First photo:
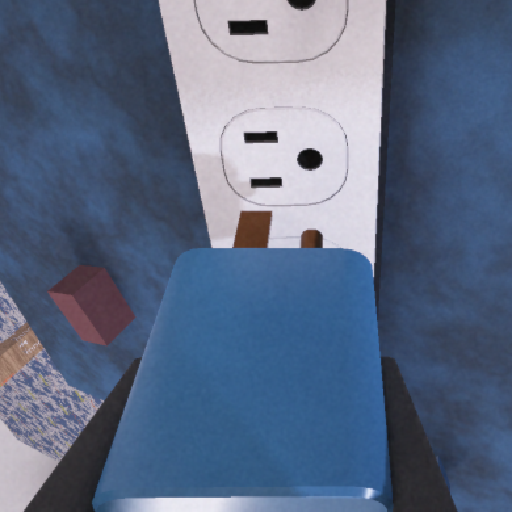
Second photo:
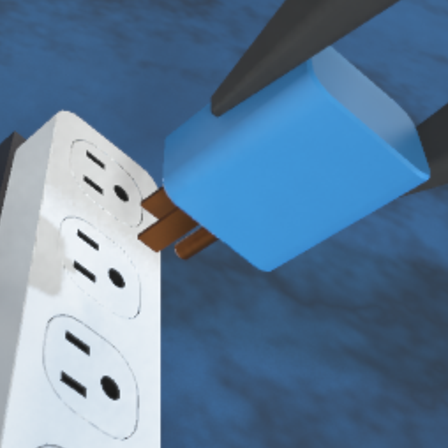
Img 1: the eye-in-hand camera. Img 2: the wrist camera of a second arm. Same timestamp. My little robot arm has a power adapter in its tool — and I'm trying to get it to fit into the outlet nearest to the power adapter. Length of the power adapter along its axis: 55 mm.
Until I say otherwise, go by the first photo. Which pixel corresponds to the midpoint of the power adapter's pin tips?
[284, 235]
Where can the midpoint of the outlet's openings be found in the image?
[285, 160]
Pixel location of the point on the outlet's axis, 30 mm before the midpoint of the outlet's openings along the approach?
[277, 243]
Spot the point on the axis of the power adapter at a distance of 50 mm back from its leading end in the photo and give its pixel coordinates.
[255, 492]
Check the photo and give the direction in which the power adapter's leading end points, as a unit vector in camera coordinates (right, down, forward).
[-0.01, -0.61, 0.79]
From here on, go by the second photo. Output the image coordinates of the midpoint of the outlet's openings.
[100, 266]
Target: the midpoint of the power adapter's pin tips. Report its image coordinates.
[162, 239]
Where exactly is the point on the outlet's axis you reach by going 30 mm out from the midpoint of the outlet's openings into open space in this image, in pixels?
[188, 205]
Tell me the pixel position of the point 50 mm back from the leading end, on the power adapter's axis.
[344, 116]
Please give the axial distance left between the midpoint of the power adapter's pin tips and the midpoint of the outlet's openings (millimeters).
21 mm
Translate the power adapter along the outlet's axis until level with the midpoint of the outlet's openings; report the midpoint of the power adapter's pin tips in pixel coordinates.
[100, 281]
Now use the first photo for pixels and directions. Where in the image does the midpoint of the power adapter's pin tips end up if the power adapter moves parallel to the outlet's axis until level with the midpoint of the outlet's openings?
[288, 179]
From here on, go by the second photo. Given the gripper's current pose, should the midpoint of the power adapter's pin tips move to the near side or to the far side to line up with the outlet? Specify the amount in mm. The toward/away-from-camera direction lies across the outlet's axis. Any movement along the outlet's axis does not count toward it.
far side, 4 mm
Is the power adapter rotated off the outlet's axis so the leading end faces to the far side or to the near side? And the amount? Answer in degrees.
far side, 2.2°
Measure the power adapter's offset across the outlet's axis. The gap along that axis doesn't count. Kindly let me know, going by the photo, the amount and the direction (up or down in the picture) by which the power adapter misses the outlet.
Down, 3 mm
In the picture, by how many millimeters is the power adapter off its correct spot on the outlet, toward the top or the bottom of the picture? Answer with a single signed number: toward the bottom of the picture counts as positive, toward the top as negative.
+3 mm
